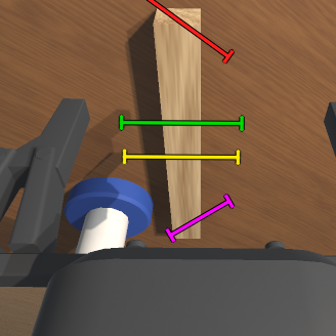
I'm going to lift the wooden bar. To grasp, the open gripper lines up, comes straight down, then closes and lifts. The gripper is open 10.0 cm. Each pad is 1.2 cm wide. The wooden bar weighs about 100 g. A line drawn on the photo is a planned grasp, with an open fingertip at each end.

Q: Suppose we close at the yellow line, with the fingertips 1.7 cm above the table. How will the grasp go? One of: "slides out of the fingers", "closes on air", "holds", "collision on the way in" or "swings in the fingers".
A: holds
